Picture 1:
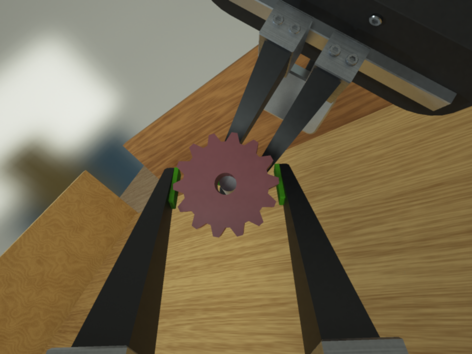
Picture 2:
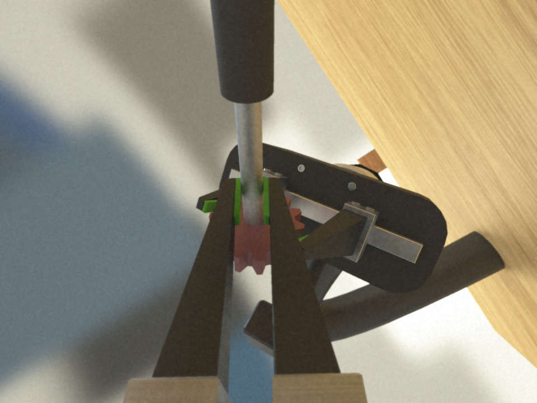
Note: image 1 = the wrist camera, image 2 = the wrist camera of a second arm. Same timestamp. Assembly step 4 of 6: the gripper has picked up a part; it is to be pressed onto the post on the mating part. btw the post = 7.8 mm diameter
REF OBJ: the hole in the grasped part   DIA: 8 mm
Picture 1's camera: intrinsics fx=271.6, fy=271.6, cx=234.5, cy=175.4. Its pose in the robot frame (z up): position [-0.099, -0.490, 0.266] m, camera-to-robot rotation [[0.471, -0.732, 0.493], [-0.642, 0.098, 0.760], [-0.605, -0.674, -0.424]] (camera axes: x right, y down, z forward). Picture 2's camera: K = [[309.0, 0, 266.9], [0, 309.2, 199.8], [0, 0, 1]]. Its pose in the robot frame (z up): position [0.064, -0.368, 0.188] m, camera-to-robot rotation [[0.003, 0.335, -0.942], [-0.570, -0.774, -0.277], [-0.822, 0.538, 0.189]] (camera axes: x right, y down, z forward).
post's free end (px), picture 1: [228, 181]
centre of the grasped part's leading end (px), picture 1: [227, 185]
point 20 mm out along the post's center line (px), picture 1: [226, 175]
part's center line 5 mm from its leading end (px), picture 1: [226, 184]
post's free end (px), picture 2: [254, 217]
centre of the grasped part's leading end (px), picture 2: [256, 220]
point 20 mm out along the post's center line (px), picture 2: [255, 249]
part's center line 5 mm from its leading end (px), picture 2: [256, 228]
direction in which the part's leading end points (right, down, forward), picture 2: [0.03, -0.71, -0.70]
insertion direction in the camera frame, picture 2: [-0.01, -0.73, -0.68]
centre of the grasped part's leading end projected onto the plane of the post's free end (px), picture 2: [256, 214]
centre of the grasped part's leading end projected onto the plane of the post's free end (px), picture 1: [228, 186]
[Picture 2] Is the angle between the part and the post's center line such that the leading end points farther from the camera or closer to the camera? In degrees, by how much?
closer, 2°
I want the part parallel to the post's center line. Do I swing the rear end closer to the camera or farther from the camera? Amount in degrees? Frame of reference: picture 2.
closer, 2°
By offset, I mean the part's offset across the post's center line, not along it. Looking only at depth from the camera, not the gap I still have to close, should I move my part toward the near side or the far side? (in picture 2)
Toward the near side.
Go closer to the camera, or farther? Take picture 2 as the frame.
Closer.
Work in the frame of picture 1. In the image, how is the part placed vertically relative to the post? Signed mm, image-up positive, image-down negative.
-2.0 mm
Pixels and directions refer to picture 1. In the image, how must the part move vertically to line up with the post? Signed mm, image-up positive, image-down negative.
+2.0 mm
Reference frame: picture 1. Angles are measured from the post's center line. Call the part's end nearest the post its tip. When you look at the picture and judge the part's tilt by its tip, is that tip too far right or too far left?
The tip is too far right.
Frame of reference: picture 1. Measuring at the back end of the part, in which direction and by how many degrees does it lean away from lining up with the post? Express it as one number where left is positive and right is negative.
+3°
